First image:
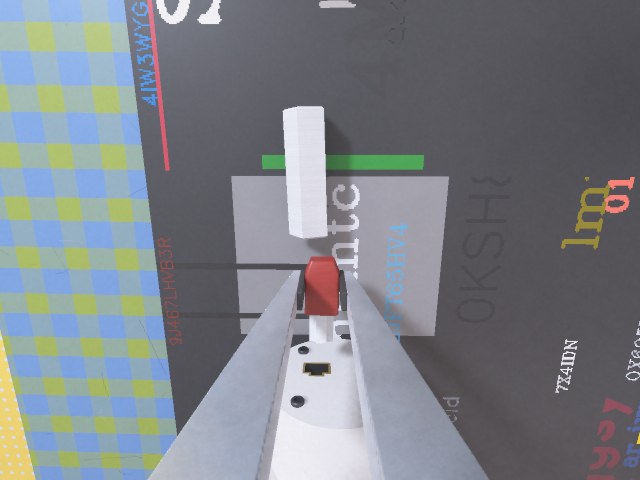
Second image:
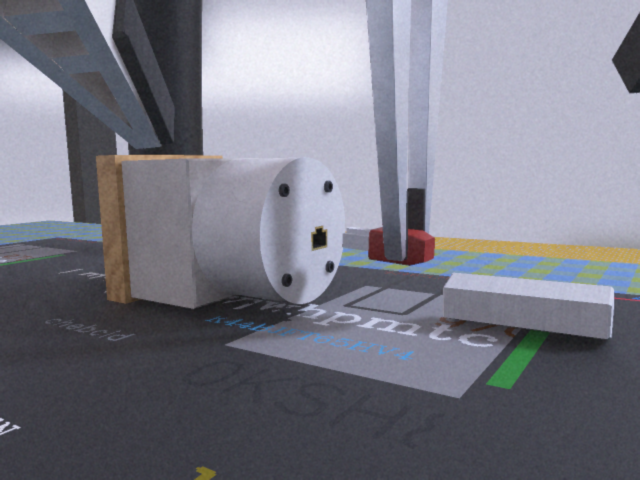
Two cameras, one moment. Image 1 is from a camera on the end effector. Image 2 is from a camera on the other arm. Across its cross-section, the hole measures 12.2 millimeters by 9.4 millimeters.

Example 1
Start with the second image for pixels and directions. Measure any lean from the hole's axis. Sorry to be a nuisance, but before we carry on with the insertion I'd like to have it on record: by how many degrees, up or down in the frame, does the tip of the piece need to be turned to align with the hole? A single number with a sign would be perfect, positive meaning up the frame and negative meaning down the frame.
-3°

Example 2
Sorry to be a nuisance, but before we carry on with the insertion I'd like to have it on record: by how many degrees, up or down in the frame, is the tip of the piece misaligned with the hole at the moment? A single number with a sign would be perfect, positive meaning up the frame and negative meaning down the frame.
+3°

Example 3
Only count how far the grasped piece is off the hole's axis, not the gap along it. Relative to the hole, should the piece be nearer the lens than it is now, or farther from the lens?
Farther

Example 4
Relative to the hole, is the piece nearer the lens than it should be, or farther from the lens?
Nearer

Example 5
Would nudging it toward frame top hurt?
Yes

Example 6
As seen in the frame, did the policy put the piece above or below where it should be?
Above

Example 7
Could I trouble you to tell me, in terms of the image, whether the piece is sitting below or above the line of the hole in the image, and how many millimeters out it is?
Above, 2 mm
